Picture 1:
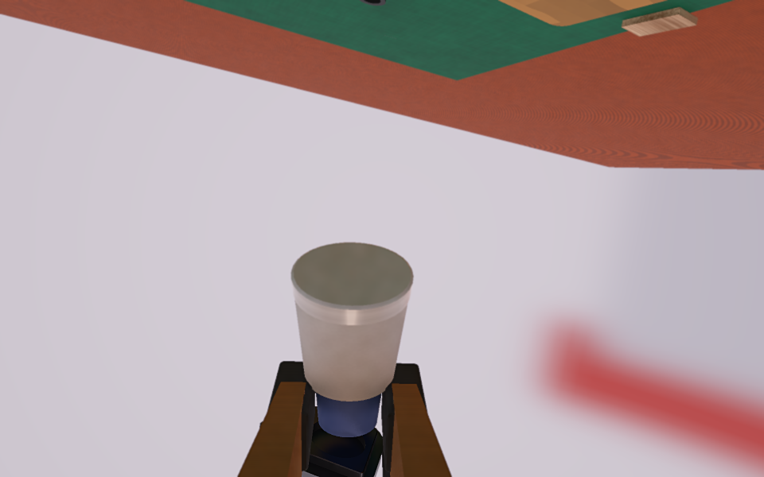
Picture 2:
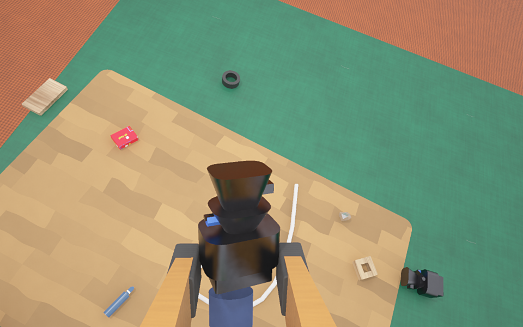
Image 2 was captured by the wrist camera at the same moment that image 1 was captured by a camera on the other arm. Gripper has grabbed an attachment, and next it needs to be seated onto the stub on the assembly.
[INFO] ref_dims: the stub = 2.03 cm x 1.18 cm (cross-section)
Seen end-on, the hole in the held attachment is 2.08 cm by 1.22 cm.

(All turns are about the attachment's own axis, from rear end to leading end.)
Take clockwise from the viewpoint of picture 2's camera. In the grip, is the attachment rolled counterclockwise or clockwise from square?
Counterclockwise
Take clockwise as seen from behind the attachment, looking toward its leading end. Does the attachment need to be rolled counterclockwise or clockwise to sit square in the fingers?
Clockwise
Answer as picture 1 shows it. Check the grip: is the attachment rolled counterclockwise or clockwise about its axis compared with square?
Clockwise
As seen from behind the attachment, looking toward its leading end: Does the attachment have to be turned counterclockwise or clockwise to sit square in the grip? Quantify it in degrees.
19° clockwise
